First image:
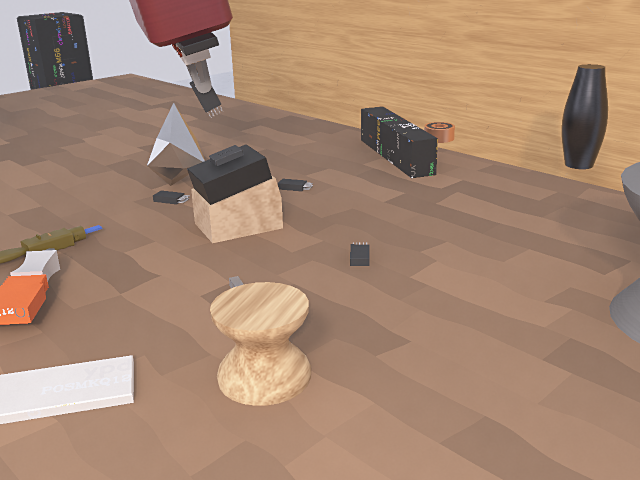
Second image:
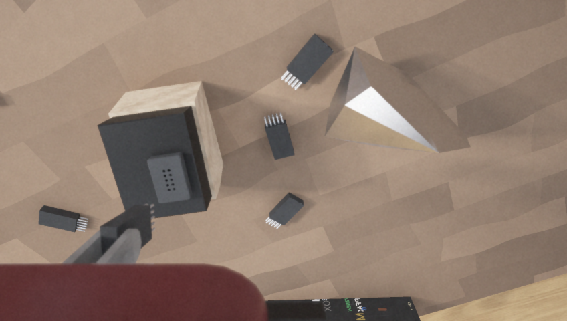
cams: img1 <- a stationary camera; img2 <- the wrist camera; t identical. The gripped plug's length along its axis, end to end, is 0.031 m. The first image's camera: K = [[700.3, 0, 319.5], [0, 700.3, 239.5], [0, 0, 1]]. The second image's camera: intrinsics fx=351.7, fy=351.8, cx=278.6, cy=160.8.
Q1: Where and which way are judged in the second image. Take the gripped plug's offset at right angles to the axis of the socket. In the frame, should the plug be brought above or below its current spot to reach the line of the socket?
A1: Above

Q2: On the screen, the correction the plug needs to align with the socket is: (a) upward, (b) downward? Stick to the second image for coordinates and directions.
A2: (a) upward

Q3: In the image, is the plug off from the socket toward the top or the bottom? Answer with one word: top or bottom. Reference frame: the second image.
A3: bottom

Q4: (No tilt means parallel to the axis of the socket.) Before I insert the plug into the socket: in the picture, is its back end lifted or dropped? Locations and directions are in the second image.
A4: Lifted

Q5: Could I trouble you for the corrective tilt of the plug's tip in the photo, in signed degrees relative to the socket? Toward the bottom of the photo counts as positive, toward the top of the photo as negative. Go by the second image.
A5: -10°

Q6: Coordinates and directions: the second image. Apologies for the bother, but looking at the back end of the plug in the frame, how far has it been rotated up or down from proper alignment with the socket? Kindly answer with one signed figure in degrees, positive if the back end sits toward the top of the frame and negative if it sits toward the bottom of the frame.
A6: +10°

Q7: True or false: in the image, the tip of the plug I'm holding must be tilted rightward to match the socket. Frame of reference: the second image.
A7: False

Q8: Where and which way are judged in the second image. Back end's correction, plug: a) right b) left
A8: a

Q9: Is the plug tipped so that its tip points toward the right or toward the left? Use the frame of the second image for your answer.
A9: Its tip points toward the right.

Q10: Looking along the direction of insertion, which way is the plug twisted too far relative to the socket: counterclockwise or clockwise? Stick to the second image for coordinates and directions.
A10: clockwise

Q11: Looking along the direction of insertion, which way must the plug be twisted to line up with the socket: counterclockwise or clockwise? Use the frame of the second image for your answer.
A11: counterclockwise

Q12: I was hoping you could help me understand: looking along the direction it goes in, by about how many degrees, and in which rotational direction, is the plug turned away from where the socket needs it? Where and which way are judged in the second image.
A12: 8° clockwise
